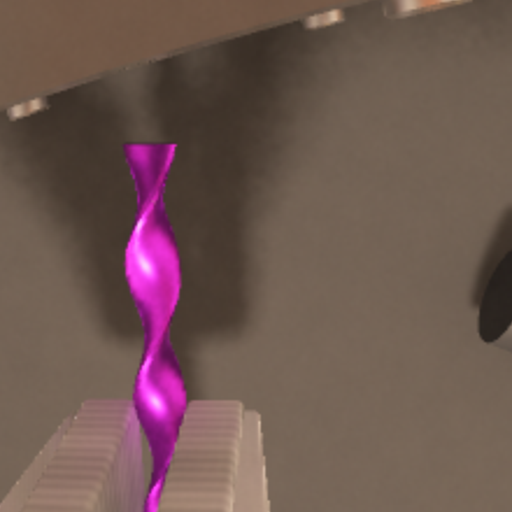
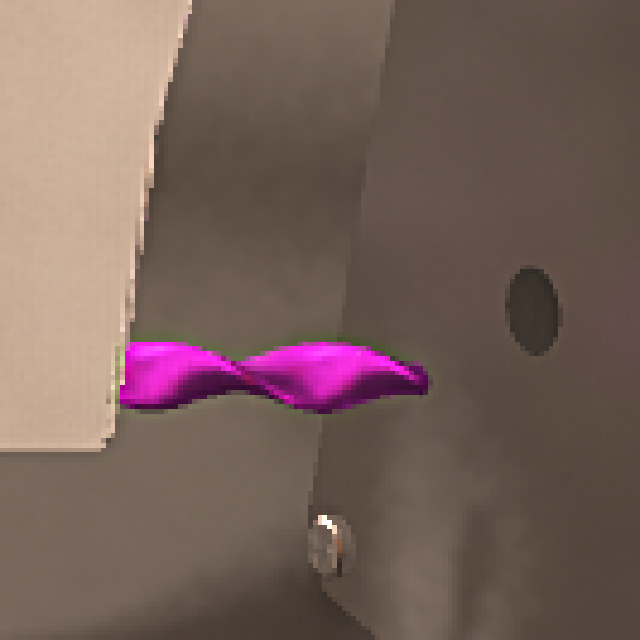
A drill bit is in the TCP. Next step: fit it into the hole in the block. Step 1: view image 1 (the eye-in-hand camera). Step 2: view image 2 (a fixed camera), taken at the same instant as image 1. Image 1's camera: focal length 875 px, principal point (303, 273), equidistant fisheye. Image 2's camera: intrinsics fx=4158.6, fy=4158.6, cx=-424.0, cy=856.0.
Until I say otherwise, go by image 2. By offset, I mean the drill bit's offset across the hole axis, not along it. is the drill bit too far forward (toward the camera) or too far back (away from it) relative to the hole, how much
too far back, 6.3 mm
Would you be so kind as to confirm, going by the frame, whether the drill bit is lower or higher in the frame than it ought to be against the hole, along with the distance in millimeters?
Lower, 4.2 mm
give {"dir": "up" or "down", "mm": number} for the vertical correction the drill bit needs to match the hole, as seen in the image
{"dir": "up", "mm": 4.2}
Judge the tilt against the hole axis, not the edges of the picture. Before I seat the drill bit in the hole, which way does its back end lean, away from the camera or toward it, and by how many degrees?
Away from the camera, by 12 degrees.
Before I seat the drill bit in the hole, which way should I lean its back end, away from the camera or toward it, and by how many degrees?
Toward the camera, by 12 degrees.
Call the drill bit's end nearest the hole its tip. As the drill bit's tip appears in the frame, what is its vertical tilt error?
Tip tilted down
